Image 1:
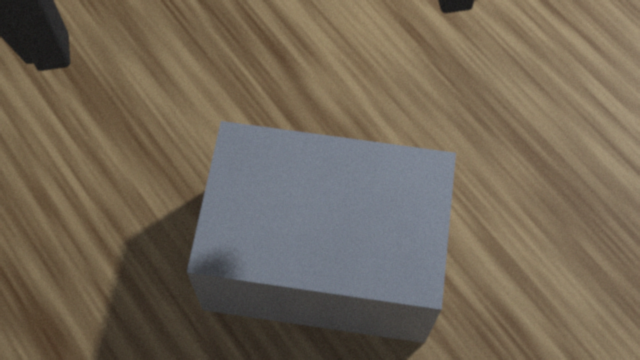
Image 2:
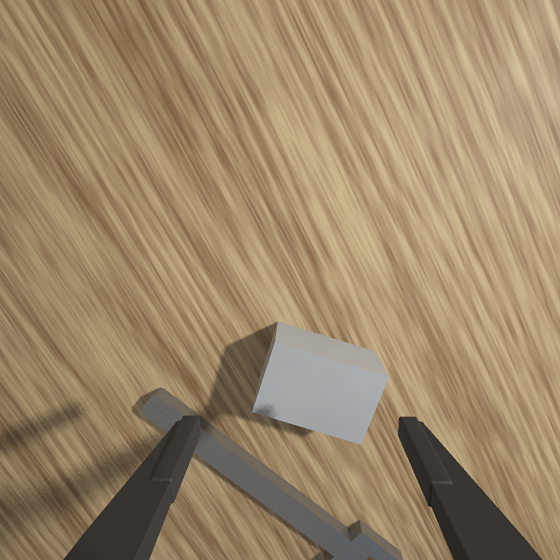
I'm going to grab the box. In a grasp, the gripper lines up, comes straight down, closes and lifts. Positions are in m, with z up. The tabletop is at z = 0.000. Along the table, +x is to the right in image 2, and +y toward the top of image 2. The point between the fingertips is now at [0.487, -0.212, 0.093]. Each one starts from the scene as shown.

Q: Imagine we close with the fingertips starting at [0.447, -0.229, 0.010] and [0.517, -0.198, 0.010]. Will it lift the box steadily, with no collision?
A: No

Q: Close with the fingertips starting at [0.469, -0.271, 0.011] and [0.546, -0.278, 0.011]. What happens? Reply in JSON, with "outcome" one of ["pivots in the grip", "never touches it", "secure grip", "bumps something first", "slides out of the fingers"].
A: {"outcome": "never touches it"}

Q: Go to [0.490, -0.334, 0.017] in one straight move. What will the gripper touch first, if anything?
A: Nothing

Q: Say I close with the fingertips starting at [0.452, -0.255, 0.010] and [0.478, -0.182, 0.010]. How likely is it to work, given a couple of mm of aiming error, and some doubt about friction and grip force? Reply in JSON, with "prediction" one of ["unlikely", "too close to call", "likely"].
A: {"prediction": "too close to call"}

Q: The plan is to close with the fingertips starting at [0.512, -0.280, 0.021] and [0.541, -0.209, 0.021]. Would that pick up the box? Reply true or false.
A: true

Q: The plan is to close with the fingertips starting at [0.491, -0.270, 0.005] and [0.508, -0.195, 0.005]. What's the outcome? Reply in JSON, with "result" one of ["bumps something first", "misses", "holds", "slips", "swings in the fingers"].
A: {"result": "holds"}

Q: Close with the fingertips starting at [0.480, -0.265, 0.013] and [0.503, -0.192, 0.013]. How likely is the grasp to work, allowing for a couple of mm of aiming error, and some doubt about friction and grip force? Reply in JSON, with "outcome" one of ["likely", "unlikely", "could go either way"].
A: {"outcome": "likely"}

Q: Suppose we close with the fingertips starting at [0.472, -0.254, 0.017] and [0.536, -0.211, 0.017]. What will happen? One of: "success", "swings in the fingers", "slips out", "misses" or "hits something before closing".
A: success

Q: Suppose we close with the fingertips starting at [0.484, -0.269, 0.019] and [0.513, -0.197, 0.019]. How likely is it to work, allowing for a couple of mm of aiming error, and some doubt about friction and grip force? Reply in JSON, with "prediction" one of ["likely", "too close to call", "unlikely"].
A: {"prediction": "likely"}

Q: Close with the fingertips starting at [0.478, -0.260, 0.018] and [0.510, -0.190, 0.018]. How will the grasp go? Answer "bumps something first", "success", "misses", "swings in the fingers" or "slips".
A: success
